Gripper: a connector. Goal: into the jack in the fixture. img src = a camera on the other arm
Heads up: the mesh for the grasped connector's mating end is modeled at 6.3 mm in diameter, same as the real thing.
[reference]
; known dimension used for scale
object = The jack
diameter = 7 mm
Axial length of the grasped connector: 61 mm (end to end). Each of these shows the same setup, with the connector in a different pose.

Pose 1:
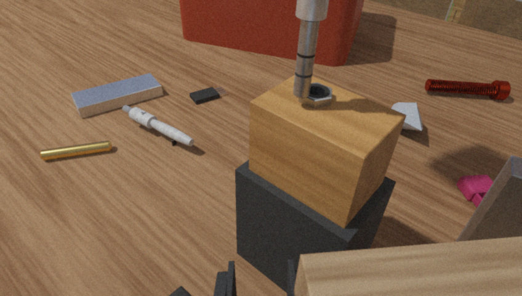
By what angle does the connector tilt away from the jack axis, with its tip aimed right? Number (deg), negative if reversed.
0
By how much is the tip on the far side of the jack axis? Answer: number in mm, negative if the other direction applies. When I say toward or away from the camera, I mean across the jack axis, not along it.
-6.5
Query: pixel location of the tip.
[300, 95]
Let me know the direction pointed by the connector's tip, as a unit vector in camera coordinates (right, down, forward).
[-0.04, 0.78, 0.62]
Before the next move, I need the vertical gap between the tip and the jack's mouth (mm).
0.9

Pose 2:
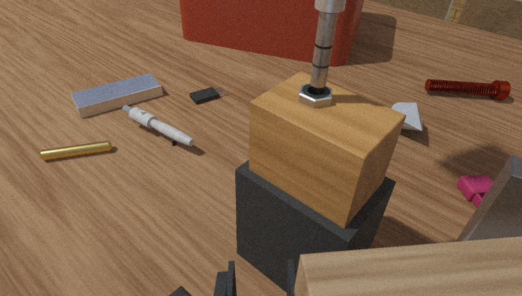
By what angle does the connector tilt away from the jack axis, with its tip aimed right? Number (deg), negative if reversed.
0
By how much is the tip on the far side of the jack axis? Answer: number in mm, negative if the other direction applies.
0.2
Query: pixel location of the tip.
[317, 85]
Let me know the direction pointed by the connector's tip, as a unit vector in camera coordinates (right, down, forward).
[-0.03, 0.76, 0.64]
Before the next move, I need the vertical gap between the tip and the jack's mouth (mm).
2.1

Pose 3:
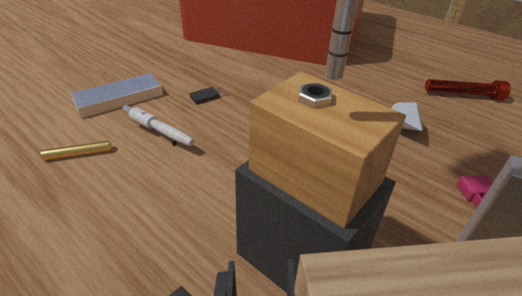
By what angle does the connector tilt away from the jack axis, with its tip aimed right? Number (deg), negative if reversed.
0
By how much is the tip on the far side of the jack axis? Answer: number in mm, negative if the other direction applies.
-10.8
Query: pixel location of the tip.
[333, 77]
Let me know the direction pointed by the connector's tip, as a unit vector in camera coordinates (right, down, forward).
[-0.03, 0.76, 0.64]
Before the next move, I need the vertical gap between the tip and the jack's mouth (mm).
12.5

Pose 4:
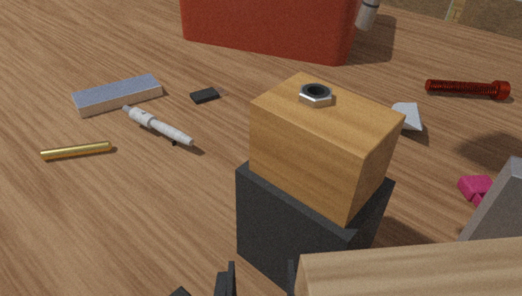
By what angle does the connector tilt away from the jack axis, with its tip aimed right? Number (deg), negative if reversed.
-7
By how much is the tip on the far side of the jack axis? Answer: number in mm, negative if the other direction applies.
14.9
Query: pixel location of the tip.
[361, 28]
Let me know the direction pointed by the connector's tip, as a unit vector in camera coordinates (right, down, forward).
[-0.15, 0.72, 0.67]
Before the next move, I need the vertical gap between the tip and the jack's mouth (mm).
21.2

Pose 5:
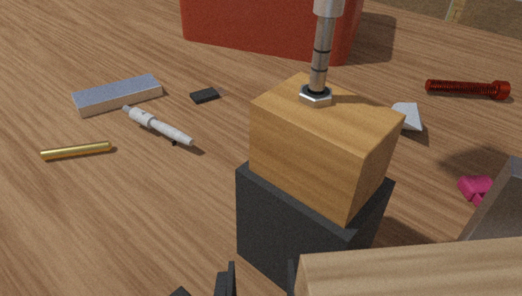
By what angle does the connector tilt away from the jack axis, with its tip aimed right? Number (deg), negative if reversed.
0
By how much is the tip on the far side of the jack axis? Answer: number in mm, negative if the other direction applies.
0.0
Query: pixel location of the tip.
[316, 89]
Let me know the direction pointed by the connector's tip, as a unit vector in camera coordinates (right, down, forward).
[-0.03, 0.76, 0.64]
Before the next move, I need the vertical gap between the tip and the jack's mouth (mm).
0.6

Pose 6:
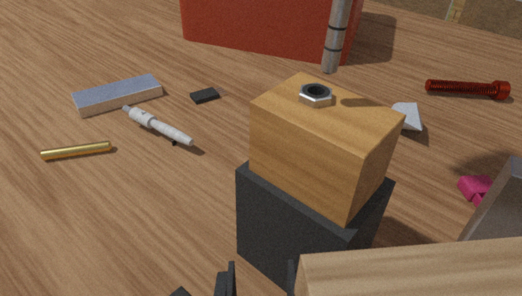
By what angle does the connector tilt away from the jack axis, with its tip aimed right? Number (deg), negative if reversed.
-2
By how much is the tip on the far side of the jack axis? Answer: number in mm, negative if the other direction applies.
-1.9
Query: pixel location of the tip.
[328, 71]
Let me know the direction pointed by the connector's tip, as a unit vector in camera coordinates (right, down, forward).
[-0.07, 0.79, 0.61]
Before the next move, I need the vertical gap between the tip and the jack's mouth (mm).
9.7

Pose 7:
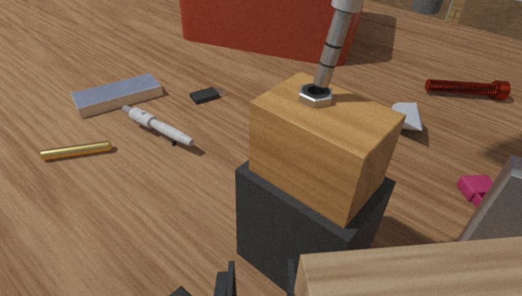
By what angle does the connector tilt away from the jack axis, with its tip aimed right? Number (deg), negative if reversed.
-8
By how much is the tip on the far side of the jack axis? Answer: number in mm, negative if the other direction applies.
0.7
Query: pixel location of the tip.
[320, 85]
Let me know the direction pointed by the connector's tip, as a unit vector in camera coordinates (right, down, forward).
[-0.19, 0.79, 0.58]
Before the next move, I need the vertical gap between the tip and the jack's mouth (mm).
2.0

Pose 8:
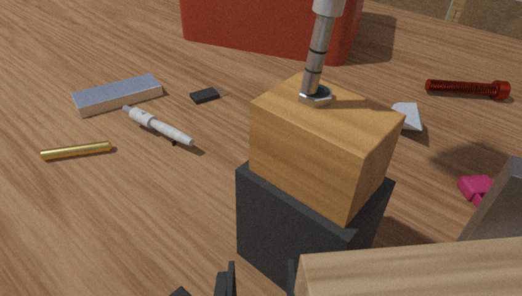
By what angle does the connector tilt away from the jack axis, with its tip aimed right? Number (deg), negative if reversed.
-5
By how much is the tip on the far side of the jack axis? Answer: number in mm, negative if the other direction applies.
-5.1
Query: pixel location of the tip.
[308, 91]
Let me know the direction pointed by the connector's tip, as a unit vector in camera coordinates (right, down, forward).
[-0.13, 0.78, 0.61]
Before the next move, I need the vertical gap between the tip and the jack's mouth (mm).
2.1
